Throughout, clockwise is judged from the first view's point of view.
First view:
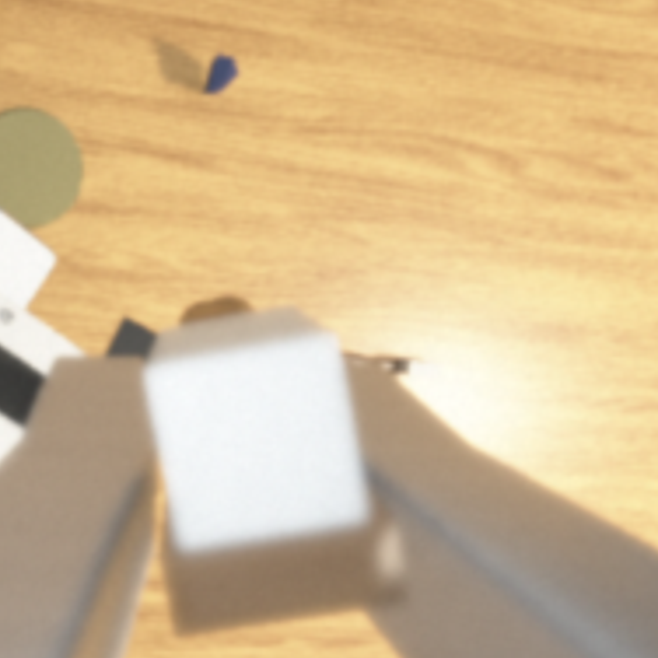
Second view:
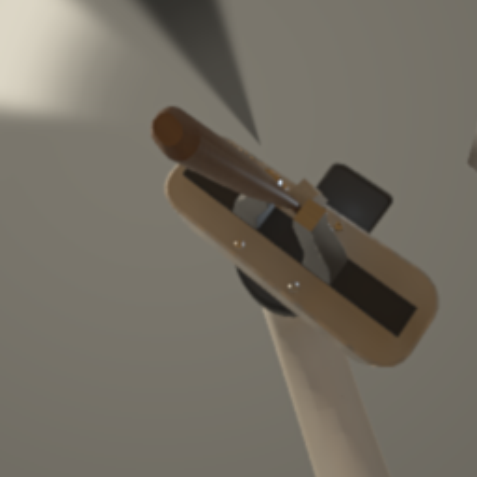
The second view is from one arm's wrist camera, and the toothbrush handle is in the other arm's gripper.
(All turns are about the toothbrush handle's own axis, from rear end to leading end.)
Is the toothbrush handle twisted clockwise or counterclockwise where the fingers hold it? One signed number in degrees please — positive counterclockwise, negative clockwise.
13
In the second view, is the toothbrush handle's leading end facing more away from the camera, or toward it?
Toward
